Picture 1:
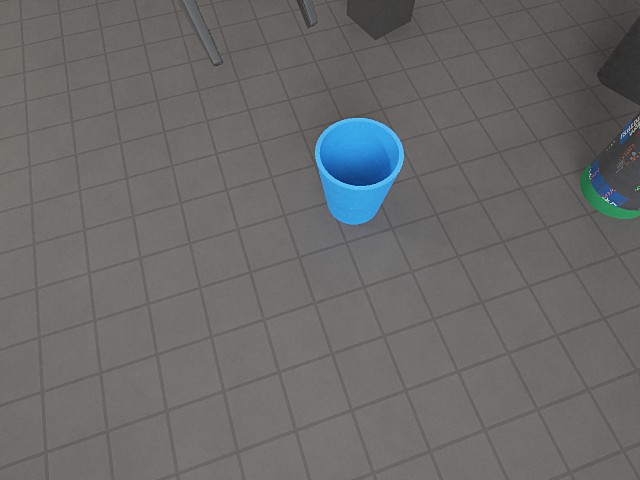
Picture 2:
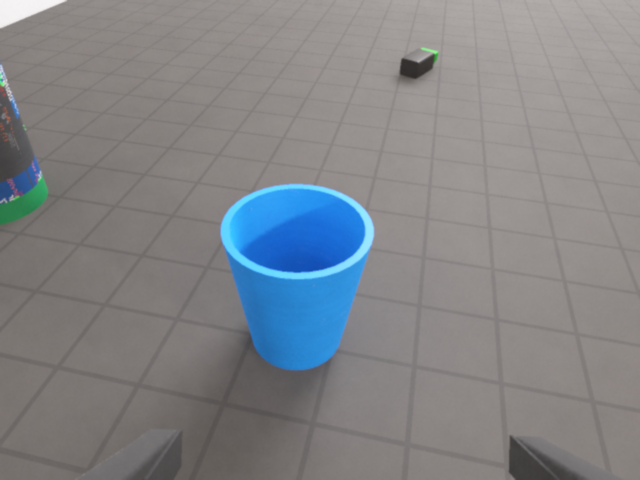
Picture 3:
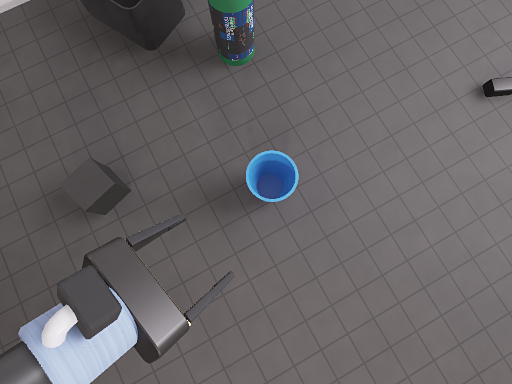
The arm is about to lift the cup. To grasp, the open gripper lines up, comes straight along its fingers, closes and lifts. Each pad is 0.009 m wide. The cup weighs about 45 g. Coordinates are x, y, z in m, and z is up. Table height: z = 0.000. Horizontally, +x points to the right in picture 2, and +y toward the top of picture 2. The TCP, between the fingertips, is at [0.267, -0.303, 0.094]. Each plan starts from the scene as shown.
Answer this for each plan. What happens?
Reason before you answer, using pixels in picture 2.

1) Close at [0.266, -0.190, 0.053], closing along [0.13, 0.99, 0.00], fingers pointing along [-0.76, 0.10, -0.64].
Open fingertips: [314, 326] and [335, 213]
Their height above the table: 0.053 m
Way in: clear.
The fingers overlap it by 0.027 m from their tips.
Width at the pads: 0.057 m
Once gripped, the pads press on it about 20° from head-on.
Weight: about 45 g
Center of mass: [297, 287]
The pads can hold that.
Answer: It's held firmly, and lifts cleanly.

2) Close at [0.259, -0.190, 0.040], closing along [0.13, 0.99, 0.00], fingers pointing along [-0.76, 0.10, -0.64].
Open fingertips: [298, 345] and [322, 231]
Their height above the table: 0.040 m
Way in: clear.
The fingers overlap it by 0.037 m from their tips.
Width at the pads: 0.057 m
Once gripped, the pads press on it about 15° from head-on.
Weight: about 45 g
Center of mass: [297, 287]
The pads can hold that.
Answer: It's held firmly, and lifts cleanly.

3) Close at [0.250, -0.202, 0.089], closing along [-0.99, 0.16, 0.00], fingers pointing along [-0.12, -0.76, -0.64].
Open fingertips: [197, 203] and [389, 227]
Their height above the table: 0.089 m
Way in: clear.
Between the pads: nothing. They close 0.017 m to the side of it.
Answer: The fingers miss it, and close on air.

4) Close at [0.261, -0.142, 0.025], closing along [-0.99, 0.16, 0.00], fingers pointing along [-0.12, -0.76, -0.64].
Open fingertips: [249, 234] and [383, 251]
Their height above the table: 0.025 m
Way in: clear.
Between the pads: nothing. They close 0.023 m to the side of it.
Answer: The fingers miss it, and close on air.

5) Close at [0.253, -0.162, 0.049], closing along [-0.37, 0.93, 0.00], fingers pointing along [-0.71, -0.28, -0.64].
Open fingertips: [278, 190] and [331, 281]
Their height above the table: 0.049 m
Way in: a finger hits the cup at [371, 238].
Answer: A finger hits the cup on the way in.

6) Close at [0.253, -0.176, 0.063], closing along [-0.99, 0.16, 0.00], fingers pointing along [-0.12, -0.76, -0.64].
Open fingertips: [221, 216] and [383, 237]
Their height above the table: 0.063 m
Way in: clear.
The fingers overlap it by 0.021 m from their tips.
Width at the pads: 0.061 m
Once gripped, the pads press on it about 10° from head-on.
Weight: about 45 g
Center of mass: [297, 287]
The pads can hold that.
Answer: It's held firmly, and lifts cleanly.
